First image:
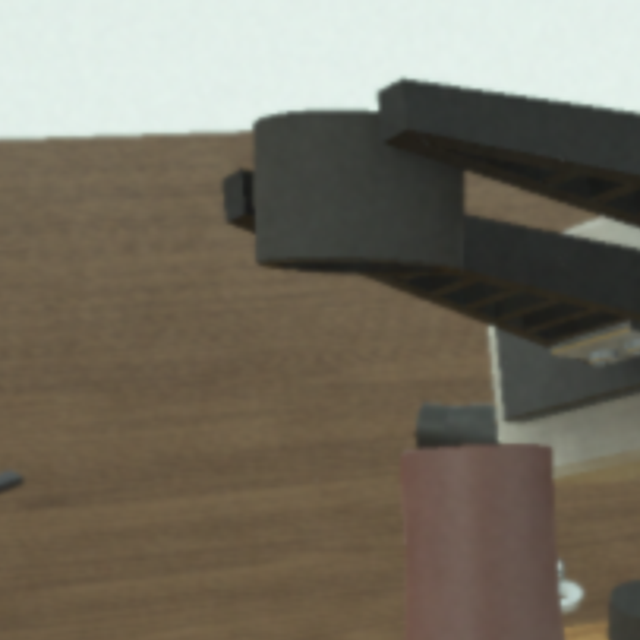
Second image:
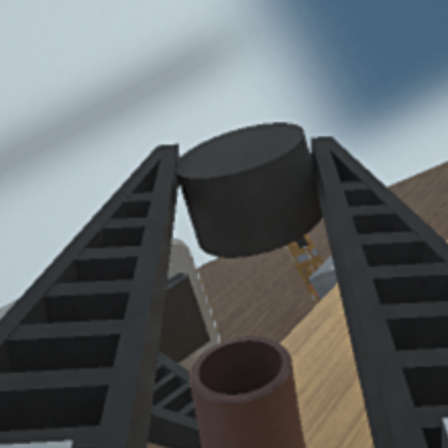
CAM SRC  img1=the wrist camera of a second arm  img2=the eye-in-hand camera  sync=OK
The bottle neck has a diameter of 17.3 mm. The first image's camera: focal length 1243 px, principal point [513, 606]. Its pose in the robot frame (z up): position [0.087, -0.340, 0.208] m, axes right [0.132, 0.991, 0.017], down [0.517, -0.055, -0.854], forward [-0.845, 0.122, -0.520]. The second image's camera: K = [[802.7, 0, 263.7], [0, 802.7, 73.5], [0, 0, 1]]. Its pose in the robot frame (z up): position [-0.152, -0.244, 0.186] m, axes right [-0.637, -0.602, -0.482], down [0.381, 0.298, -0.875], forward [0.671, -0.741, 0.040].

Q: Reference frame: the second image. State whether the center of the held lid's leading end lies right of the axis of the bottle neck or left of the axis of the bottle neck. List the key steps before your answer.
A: Leading end at [261, 225], bottle neck at [240, 366]
Gap along the axis ≈ 20.1 mm
Pushed straight on, it lands at [276, 326]
Its miss has a component of 41.9 px right
Scale that way ≈ 5.81 px/mm
Offset = 41.9 / 5.81 = 7.2 mm
Answer: Right
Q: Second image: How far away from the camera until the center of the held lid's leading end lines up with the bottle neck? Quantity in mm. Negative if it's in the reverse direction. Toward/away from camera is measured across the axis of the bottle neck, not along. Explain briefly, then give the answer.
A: The second image: leading end at [261, 225], bottle neck at [240, 366]
The first image: leading end at [360, 268], bottle neck at [476, 449]
Let g be the gap along the axis, d the offset away from the second image's camera, and s the offset to the right in the second image
s ≈ 7.2 mm
In the second image it looks 21.8 mm out along the axis: 0.81 g + 0.58 d - 0.02 s = 21.8
In the first image it looks 20.2 mm out along the axis: 1.0 g + 0.04 d - 0.04 s = 20.2
Solving: g = 20.1 mm, d = 9.8 mm
Answer: -9.8
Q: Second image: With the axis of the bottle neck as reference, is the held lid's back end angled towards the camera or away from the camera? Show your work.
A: Leading end at [261, 225]
10 mm back along its center line: [245, 172]
If it were straight, that would be at [253, 171]
The difference has a component of 1.2 px away from the camera
At about 2.31 px/mm, that's 1.2 / 2.31 = 0.5 mm
Its back end leans asin(0.5 / 10) = 3° that way, so its leading end points towards the camera
Answer: Away
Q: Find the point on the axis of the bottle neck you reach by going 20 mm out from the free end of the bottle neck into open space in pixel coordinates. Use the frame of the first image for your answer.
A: [467, 269]
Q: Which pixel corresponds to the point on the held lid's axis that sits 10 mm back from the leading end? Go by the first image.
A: [360, 172]
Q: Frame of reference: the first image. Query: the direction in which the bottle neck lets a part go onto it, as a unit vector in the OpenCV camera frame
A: [0.05, 1.00, 0.07]
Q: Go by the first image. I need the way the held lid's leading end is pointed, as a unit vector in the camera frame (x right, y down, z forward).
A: [-0.02, 0.98, 0.19]
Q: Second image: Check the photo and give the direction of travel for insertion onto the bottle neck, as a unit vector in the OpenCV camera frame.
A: [0.13, 0.95, 0.27]
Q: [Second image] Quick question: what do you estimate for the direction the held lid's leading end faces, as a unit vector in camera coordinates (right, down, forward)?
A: [0.26, 0.94, 0.23]
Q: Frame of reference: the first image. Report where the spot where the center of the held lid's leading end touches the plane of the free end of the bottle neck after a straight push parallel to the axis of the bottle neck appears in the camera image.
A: [370, 453]
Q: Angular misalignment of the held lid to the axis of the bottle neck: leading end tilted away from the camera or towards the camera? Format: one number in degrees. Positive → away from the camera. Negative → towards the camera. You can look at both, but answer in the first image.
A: 7
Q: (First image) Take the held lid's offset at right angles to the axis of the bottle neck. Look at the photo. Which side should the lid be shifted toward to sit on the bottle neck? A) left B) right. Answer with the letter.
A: B
